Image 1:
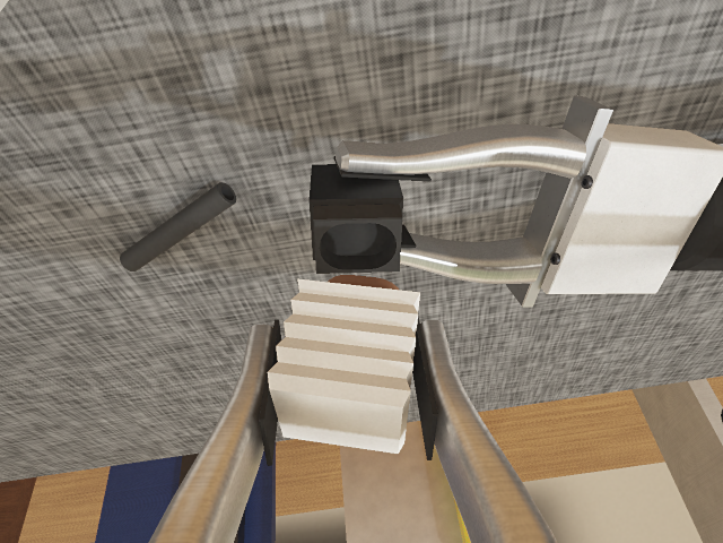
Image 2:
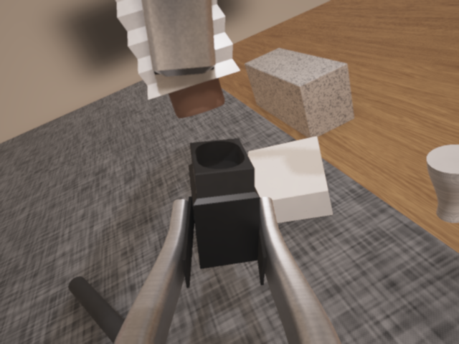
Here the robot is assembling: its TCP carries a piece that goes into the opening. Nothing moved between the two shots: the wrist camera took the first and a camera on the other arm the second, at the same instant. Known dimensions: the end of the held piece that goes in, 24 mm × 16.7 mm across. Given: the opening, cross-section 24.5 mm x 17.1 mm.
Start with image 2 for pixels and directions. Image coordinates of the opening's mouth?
(219, 153)

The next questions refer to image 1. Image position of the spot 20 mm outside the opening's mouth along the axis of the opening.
(361, 284)

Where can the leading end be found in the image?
(363, 294)

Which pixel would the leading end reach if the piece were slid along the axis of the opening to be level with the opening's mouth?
(360, 261)

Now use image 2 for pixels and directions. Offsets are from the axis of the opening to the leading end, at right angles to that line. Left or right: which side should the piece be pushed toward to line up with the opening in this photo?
right

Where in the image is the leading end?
(200, 109)

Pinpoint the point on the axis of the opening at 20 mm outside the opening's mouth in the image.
(216, 99)

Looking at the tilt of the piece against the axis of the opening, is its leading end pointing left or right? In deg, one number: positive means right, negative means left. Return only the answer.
14

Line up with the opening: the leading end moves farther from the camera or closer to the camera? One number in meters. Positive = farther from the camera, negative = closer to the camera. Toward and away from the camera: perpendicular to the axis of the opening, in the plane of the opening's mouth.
0.0013

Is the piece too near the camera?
Yes

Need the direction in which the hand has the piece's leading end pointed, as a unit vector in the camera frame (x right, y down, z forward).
[0.29, 0.91, 0.30]

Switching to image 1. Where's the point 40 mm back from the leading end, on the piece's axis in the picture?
(338, 420)

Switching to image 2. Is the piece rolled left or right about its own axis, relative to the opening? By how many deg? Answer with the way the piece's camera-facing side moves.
0°

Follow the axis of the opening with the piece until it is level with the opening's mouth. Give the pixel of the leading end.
(204, 156)

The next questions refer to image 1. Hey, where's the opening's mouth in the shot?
(358, 247)

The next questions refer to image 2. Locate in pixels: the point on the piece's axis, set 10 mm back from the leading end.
(191, 79)

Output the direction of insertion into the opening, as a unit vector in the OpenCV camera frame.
[0.03, 0.88, 0.47]

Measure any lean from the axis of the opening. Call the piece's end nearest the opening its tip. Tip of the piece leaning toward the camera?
Yes
